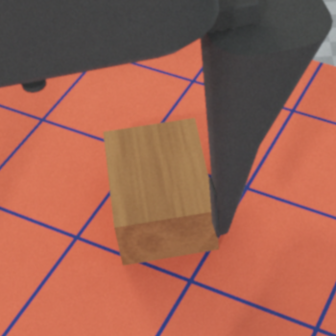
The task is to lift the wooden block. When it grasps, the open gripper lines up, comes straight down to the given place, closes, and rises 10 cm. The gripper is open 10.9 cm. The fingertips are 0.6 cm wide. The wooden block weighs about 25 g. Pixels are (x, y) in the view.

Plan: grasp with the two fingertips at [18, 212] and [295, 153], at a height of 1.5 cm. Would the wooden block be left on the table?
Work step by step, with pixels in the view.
Way in: clear.
The fingers overlap it by 0.8 cm from their tips.
Width at the pads: 3.6 cm
Once gripped, the pads press on it head-on.
Weight: about 25 g
Center of mass: [159, 189], 0.1 cm horizontally from the middle of where it's gripped
The pads can hold that.
Answer: No
